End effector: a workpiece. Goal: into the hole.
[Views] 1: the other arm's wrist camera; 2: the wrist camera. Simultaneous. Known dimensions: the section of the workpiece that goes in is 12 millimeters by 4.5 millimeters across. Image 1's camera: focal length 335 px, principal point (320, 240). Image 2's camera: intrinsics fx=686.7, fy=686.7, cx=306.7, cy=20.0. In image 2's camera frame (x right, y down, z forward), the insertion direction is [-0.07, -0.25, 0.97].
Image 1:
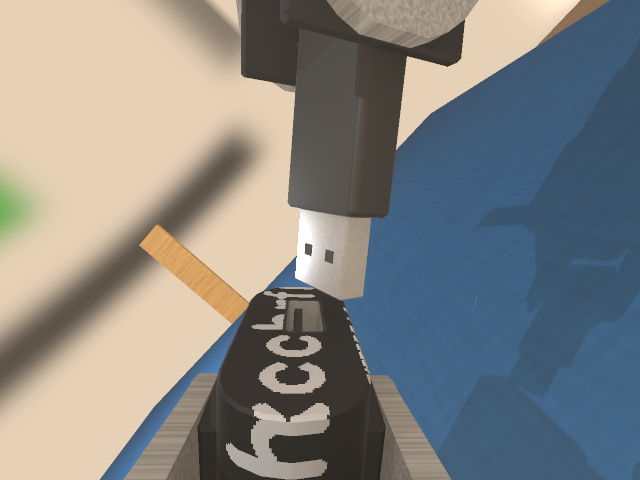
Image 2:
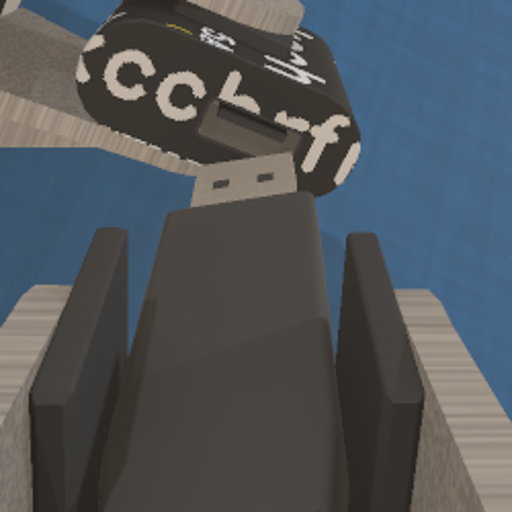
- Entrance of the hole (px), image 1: (304, 314)
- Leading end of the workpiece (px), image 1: (326, 287)
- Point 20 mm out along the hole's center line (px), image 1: (309, 183)
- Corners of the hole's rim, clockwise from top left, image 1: (288, 300), (318, 301), (323, 332), (285, 331)
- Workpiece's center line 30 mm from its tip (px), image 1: (345, 86)
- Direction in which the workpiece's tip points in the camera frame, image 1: [-0.08, 0.98, 0.15]
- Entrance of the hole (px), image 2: (249, 134)
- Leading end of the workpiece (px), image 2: (247, 173)
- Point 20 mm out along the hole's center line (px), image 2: (247, 213)
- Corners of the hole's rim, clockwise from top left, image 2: (213, 99), (301, 135), (284, 168), (197, 133)
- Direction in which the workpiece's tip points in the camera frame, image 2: [-0.05, -0.29, 0.96]
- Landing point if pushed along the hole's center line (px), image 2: (248, 159)
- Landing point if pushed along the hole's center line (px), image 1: (325, 311)

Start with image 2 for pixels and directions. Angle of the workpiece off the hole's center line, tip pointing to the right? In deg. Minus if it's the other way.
1.1

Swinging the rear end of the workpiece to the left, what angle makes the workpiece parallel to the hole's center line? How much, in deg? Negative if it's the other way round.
-1.1

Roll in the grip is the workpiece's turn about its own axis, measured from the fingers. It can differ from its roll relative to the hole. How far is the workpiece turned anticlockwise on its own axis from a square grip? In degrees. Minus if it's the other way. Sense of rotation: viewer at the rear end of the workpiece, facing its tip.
11.9

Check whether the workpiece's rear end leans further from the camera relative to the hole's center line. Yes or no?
Yes

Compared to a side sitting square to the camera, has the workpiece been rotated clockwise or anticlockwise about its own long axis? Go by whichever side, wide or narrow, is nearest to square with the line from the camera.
Anticlockwise

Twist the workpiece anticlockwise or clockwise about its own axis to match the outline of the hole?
Clockwise

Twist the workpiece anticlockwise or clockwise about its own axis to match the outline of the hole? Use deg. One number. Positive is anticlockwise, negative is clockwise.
-33.6

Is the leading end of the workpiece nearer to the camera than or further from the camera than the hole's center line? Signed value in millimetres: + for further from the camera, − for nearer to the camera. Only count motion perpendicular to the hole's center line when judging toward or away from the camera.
4

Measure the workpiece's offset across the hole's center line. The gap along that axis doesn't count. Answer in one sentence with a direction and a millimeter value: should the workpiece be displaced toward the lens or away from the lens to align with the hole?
It should be displaced 4 mm toward the lens.
